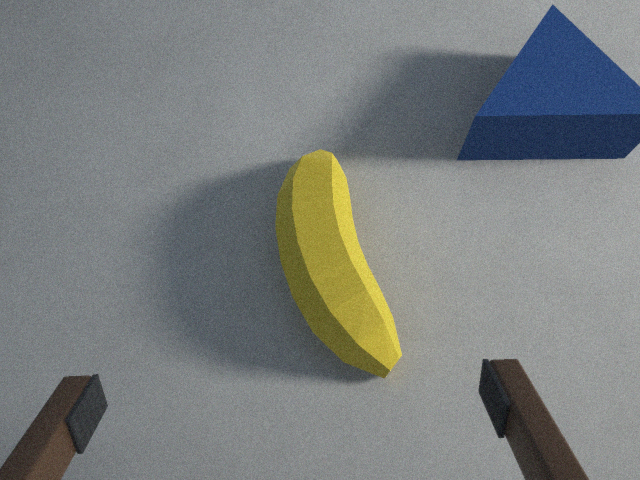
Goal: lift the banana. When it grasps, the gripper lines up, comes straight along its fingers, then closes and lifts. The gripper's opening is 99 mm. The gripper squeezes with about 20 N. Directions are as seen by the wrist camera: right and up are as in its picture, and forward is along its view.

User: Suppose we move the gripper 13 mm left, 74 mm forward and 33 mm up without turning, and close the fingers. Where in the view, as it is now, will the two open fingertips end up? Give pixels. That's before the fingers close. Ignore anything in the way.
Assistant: (155, 255) and (390, 245)

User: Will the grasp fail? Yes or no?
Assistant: No
